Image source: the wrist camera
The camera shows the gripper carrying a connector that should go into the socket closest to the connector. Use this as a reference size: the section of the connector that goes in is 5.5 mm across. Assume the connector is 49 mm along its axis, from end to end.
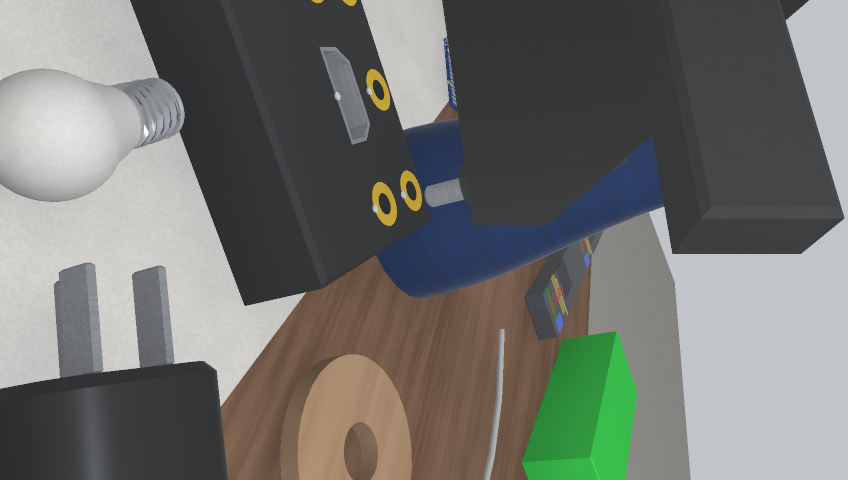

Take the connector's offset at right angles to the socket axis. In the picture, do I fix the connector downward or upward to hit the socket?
Fix it upward in the picture.

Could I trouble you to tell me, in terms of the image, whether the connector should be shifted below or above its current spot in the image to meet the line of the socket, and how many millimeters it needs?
Above, 1 mm

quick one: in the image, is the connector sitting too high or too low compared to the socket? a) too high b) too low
b

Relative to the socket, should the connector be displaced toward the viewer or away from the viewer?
Toward the viewer

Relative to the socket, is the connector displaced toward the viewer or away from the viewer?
Away from the viewer

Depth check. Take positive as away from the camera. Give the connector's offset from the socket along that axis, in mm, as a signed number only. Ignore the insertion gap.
+3
